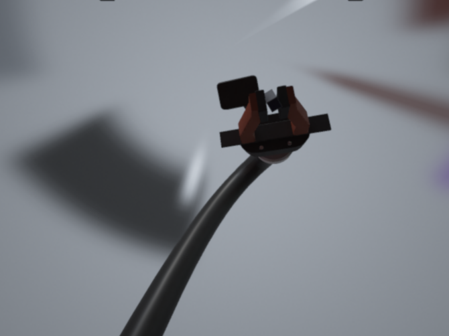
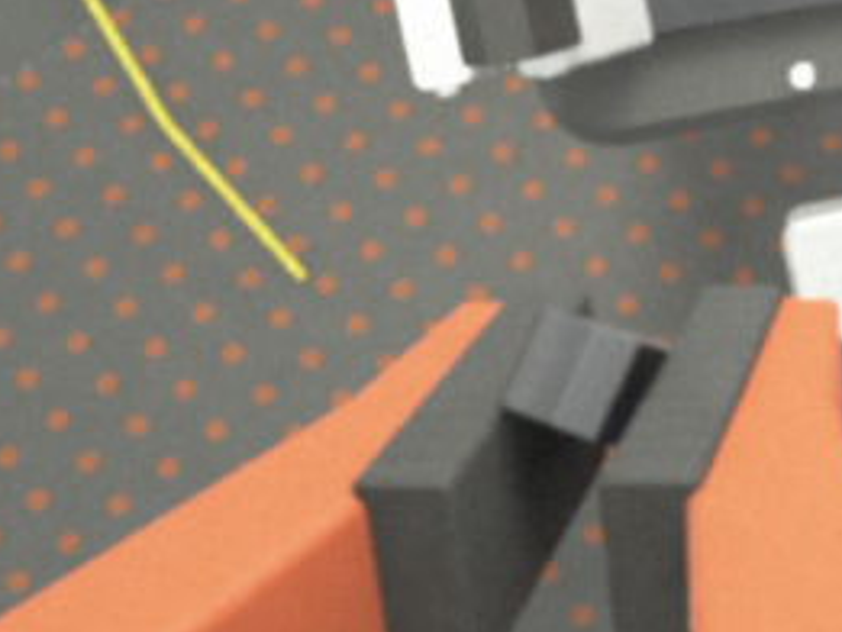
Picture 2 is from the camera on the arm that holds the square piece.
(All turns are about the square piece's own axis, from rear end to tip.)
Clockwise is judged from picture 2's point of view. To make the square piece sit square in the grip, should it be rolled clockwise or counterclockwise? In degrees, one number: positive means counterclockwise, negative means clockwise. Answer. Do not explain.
21
